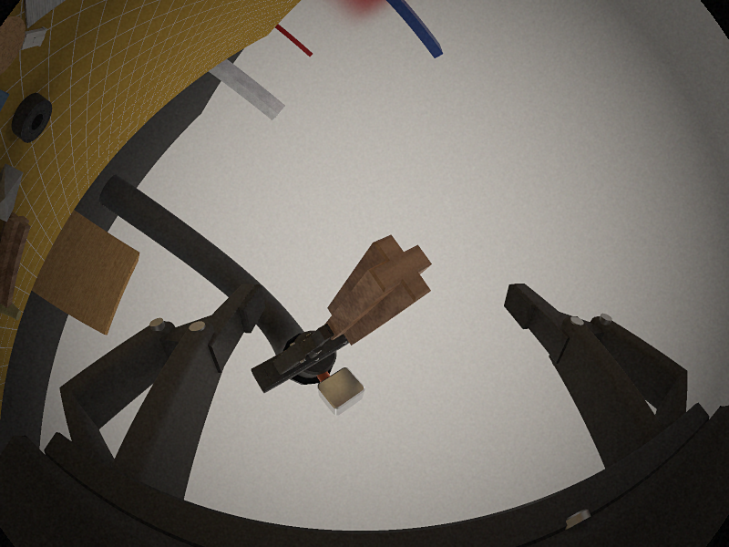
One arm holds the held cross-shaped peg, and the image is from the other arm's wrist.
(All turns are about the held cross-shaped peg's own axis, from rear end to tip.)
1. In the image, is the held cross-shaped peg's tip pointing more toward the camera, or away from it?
Toward
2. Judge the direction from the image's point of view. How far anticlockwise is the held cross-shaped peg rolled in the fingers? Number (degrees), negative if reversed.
0
